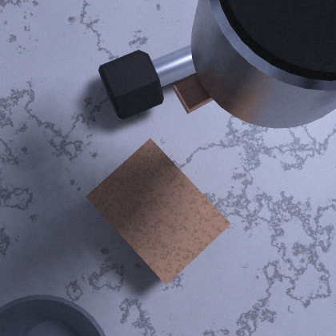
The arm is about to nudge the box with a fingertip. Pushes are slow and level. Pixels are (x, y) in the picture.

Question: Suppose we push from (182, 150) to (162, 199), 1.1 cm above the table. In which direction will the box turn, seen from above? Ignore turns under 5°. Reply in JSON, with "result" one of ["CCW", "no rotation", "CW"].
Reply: {"result": "no rotation"}
